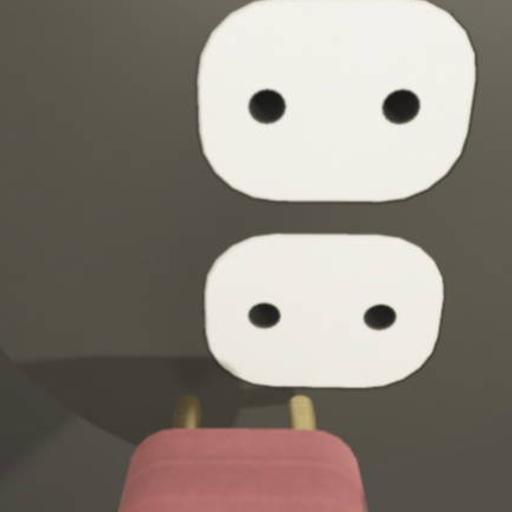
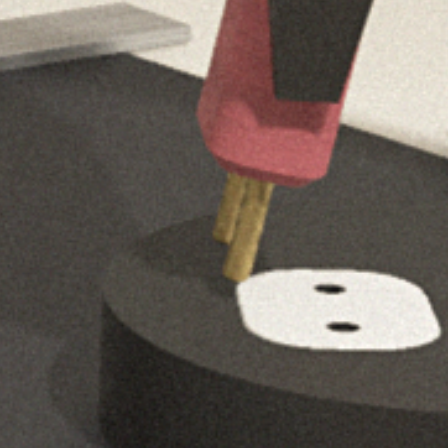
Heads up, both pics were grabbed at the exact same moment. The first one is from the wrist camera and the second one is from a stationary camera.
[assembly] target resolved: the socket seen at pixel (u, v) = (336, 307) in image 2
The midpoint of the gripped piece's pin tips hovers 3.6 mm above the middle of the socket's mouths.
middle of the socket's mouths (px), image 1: [321, 316]
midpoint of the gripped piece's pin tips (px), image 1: [244, 405]
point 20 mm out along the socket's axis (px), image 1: [334, 407]
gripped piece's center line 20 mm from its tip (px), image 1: [243, 486]
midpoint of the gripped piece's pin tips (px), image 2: [229, 259]
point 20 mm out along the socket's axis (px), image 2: [342, 187]
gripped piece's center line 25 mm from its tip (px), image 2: [267, 116]
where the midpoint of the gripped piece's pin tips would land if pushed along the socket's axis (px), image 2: [228, 280]
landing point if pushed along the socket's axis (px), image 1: [244, 389]
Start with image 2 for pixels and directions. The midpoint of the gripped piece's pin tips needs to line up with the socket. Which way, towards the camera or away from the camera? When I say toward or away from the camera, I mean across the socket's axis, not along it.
towards
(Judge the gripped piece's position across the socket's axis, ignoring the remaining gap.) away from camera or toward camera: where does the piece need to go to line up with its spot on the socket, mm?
toward camera, 11 mm
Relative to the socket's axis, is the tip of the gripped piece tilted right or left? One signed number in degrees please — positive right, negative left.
-11
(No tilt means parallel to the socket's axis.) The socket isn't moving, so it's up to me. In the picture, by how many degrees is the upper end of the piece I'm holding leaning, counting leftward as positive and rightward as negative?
-11°
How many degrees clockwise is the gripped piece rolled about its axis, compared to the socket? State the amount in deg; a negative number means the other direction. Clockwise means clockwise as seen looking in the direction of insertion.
0
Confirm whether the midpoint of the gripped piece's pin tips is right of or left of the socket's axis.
left
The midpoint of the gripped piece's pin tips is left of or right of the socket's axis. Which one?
left
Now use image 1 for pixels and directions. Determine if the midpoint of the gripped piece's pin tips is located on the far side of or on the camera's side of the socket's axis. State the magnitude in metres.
far side, 0.015 m
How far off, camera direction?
15 mm too far from the camera.
